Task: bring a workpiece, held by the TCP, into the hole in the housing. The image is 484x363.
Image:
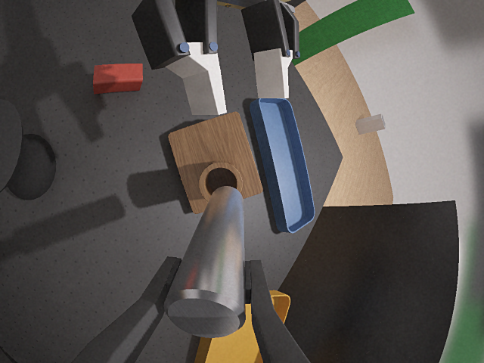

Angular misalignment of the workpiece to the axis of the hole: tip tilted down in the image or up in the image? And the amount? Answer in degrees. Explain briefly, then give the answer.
Tip at (226, 201)
50 mm back along its center line: (220, 229)
If it were straight, that would be at (228, 218)
The difference has a component of 11.9 px down in the image
At about 1.58 px/mm, that's 11.9 / 1.58 = 7.5 mm
Its back end leans asin(7.5 / 50) = 9° that way, so its tip points up in the image
Answer: up, 9°

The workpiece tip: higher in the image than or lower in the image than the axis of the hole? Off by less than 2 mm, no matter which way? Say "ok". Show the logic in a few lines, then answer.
Tip at (226, 201), hole at (220, 184)
Gap along the axis ≈ 21.1 mm
Pushed straight in, it lands at (226, 196)
Its miss has a component of 12.8 px down in the image
Scale that way ≈ 1.05 px/mm
Offset = 12.8 / 1.05 = 12.2 mm
Answer: lower

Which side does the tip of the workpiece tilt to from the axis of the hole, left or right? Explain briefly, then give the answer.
Tip at (226, 201)
50 mm back along its center line: (220, 229)
If it were straight, that would be at (228, 218)
The difference has a component of 8.0 px left
At about 1.67 px/mm, that's 8.0 / 1.67 = 4.8 mm
Its back end leans asin(4.8 / 50) = 6° that way, so its tip points right
Answer: right

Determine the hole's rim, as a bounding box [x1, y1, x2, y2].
[204, 167, 237, 200]

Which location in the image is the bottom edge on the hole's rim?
(220, 200)

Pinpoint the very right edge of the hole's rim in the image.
(237, 184)

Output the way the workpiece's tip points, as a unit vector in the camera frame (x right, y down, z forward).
[0.00, -0.25, 0.97]

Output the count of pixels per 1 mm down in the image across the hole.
1.1

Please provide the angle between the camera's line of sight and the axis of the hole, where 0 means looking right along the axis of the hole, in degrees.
7°

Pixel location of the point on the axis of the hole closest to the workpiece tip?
(220, 187)
